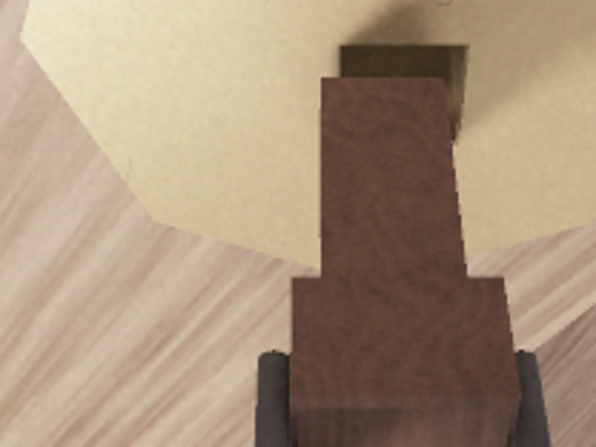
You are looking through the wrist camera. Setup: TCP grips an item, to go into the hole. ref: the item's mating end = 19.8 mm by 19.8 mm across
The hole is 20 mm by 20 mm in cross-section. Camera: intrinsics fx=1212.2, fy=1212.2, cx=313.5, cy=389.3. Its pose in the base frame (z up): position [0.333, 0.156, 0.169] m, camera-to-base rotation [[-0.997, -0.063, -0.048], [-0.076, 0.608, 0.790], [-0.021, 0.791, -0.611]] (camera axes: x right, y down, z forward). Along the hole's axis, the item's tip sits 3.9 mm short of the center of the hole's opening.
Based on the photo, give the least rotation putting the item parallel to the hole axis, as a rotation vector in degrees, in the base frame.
[-3, 1, 0]

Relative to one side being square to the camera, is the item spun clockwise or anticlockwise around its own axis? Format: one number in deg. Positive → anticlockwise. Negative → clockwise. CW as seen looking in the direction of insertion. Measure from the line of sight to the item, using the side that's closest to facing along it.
-5

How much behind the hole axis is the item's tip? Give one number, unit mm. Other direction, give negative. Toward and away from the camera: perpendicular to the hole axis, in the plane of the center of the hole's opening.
2.3

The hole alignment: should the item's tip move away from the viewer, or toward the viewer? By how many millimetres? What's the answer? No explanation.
2.3 mm toward

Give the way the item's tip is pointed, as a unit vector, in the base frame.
[0.02, 0.06, -1.00]

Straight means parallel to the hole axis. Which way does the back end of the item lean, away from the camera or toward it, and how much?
Toward the camera, 3 degrees.

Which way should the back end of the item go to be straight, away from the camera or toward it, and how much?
Away from the camera, 3 degrees.

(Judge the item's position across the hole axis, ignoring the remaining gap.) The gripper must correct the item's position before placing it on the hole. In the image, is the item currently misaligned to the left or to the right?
To the left

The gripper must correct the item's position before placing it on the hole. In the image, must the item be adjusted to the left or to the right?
To the right

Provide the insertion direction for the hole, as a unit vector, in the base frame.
[0.00, 0.00, -1.00]
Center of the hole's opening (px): (400, 96)
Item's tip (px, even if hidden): (379, 123)
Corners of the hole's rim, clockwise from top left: (341, 46), (465, 46), (456, 143), (340, 143)
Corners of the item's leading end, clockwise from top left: (327, 79), (435, 79), (427, 165), (326, 165)
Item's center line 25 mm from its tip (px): (385, 223)
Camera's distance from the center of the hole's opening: 20.9 cm
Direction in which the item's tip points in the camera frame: [0.00, -0.75, 0.66]
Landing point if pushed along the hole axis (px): (379, 108)
